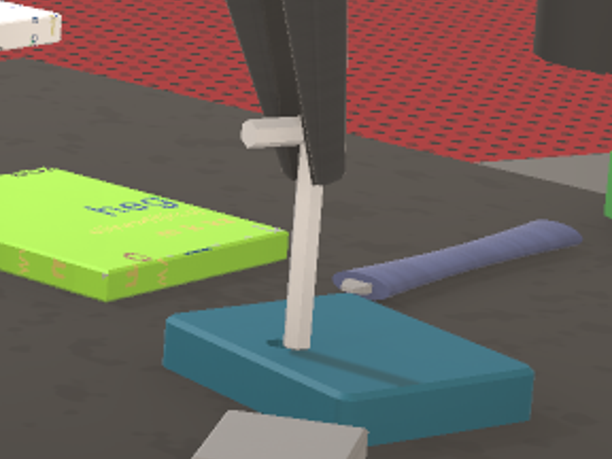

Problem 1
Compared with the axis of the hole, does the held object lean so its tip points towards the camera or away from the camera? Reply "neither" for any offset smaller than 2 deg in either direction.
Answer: neither
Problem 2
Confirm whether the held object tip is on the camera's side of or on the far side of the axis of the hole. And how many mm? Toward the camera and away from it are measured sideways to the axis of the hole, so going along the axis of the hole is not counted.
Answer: camera's side, 4.2 mm
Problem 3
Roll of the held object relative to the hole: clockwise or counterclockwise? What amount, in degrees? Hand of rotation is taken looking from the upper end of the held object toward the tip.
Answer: Hard to tell from this view: probably between 34.0 deg clockwise and 0.0 deg. A closer look or another angle would help.
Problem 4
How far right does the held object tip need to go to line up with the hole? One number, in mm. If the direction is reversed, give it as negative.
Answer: -2.8
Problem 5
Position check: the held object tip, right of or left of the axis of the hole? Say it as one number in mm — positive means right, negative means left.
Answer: 2.8
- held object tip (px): (296, 346)
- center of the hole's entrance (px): (280, 343)
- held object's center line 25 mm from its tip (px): (307, 209)
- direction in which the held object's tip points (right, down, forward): [-0.07, 0.98, 0.18]
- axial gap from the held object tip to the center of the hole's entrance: 0.9 mm
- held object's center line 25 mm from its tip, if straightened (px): (307, 209)
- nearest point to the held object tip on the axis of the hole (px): (281, 338)
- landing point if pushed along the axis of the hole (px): (296, 351)
